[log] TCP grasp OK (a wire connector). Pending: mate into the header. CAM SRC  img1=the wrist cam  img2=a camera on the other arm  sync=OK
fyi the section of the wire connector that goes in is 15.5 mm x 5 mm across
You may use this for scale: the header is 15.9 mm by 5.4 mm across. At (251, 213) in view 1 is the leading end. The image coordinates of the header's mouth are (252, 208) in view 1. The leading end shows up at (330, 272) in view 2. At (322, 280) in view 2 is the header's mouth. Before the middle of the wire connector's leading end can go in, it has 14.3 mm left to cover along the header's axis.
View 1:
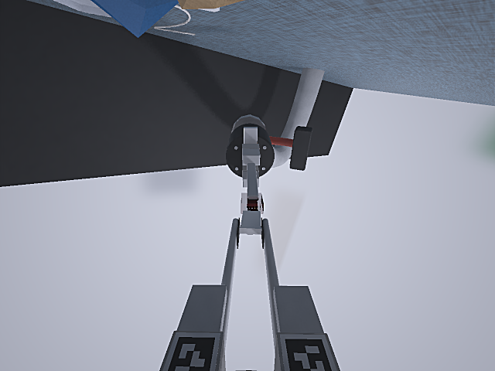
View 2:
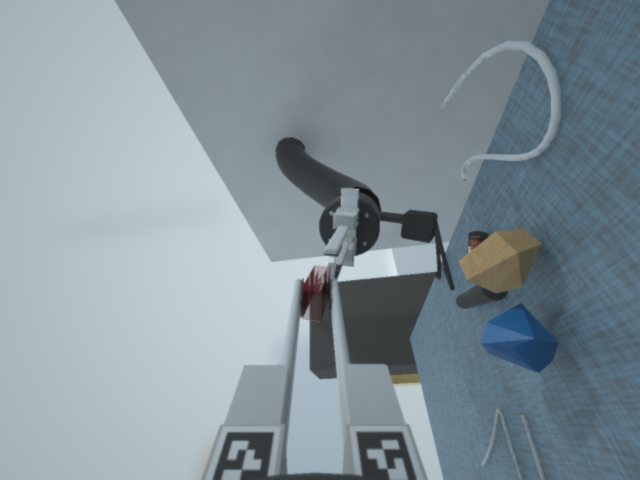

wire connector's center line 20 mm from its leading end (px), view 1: (250, 227)
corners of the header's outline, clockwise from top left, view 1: (243, 206), (260, 206), (260, 211), (243, 211)
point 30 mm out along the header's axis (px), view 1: (253, 225)
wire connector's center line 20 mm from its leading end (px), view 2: (332, 263)
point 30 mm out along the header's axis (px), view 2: (330, 262)
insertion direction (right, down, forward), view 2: [-0.22, 0.32, -0.92]
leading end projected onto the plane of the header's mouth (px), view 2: (326, 282)
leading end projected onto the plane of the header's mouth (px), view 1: (251, 206)
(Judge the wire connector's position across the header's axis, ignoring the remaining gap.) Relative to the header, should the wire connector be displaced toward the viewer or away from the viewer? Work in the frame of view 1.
Away from the viewer
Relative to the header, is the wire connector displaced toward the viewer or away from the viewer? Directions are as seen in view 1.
Toward the viewer
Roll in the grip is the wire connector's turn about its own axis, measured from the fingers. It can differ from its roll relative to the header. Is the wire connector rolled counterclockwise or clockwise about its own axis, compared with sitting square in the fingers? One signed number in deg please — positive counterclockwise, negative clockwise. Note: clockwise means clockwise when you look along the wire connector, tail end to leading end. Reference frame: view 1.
0
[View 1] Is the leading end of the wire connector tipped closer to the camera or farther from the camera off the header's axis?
closer
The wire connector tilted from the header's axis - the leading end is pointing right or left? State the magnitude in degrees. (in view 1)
right, 5°
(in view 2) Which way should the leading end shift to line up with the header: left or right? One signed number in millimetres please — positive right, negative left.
-3.2
